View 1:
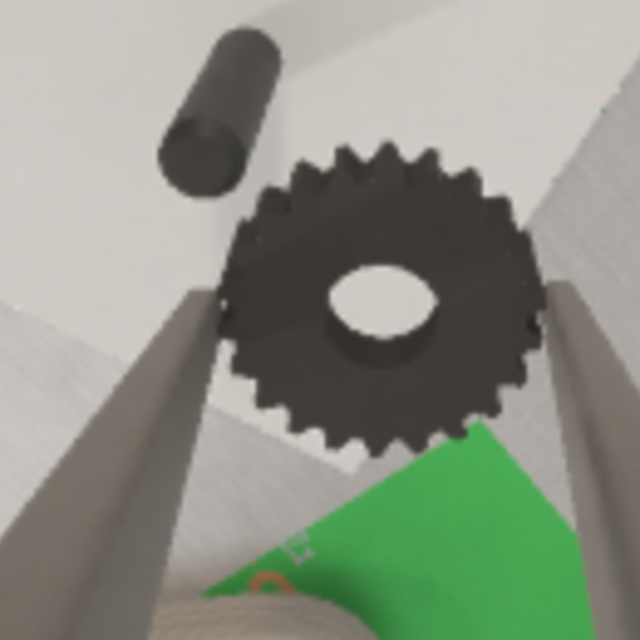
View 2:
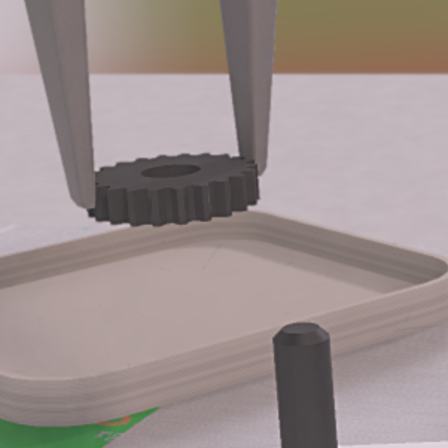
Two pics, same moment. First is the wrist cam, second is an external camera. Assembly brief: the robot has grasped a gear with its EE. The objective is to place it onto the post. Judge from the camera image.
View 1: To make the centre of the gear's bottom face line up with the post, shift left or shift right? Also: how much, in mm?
24.8 mm left
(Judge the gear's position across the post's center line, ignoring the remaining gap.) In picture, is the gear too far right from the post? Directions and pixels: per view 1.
Yes
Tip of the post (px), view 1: (200, 164)
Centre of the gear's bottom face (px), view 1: (382, 287)
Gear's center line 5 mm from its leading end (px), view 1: (381, 309)
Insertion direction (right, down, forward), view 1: [-0.01, -0.36, 0.93]
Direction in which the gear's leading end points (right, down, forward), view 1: [-0.01, -0.36, 0.93]
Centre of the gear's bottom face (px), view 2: (173, 205)
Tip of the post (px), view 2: (300, 327)
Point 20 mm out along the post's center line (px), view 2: (293, 234)
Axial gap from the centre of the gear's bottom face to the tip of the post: 29.8 mm
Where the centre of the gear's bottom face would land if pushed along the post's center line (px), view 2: (185, 348)
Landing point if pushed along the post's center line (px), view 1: (388, 186)
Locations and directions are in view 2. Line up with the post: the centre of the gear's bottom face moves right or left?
Right
